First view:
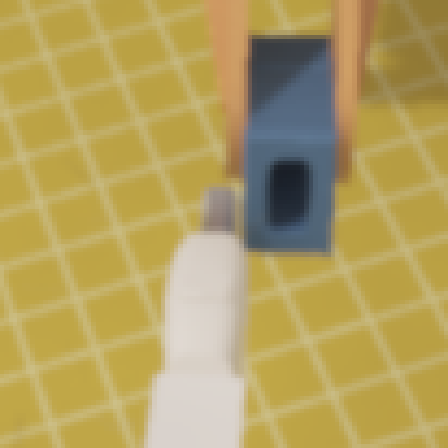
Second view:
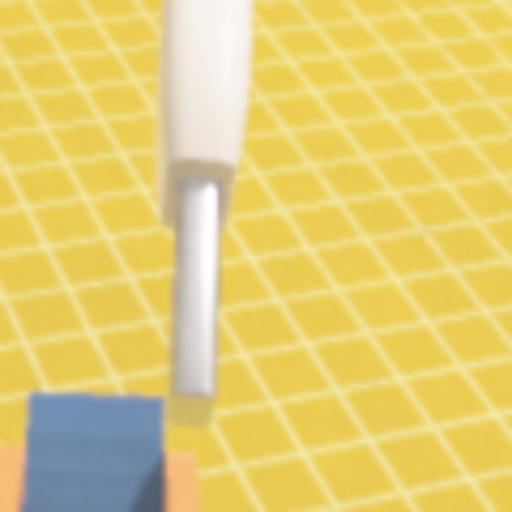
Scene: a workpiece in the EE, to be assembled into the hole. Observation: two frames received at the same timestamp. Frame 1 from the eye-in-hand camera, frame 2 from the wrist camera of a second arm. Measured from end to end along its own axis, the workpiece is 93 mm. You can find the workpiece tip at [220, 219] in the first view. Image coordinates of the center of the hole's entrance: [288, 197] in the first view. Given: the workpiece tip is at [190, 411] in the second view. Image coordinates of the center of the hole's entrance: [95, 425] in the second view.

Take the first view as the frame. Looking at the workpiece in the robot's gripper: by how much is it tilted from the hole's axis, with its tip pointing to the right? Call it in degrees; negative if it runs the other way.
1

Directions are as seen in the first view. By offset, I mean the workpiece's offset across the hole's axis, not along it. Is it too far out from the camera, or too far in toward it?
Too far out from the camera, 1.8 mm.

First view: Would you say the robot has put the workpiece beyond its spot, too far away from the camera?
Yes

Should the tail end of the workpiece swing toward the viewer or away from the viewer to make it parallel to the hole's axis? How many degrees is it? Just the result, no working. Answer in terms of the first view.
1° away
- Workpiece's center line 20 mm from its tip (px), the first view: [211, 302]
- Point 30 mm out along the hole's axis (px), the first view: [292, 329]
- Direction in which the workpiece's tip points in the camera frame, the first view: [0.09, -0.40, 0.91]
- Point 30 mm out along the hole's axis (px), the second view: [107, 94]
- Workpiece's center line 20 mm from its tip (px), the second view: [197, 186]
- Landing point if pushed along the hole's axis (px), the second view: [190, 437]
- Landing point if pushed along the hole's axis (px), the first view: [220, 210]

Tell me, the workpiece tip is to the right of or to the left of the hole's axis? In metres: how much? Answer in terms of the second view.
0.0076 m right

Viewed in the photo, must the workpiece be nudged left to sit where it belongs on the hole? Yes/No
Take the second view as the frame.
Yes
